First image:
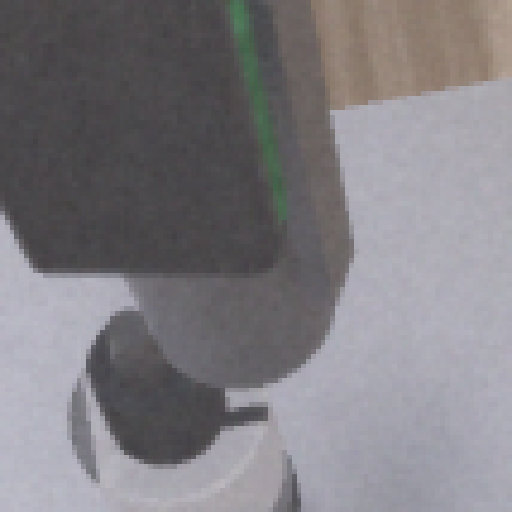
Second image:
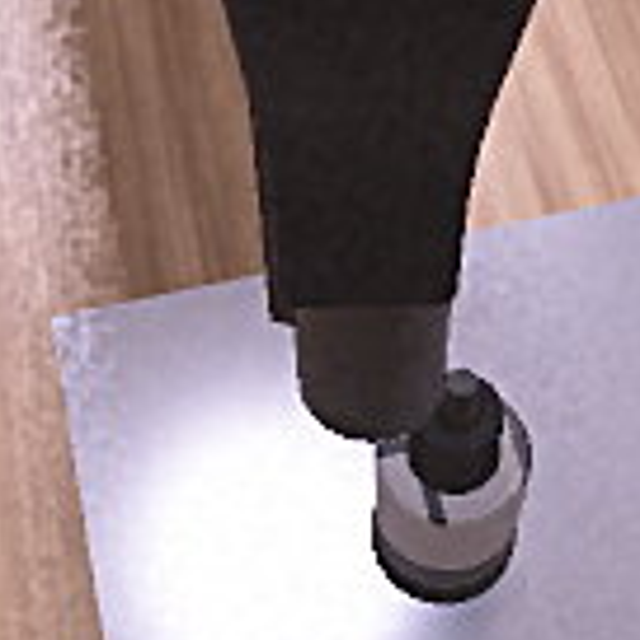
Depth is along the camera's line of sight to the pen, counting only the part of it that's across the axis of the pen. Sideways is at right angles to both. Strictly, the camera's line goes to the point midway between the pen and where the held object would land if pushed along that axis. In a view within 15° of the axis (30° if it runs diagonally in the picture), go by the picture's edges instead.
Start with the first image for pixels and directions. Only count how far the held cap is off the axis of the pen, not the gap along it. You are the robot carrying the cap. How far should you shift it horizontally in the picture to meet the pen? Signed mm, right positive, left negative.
-10.1 mm

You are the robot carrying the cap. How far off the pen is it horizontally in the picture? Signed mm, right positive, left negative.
+10.1 mm

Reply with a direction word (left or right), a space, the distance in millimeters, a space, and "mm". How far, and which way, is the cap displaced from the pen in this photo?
right 10.1 mm
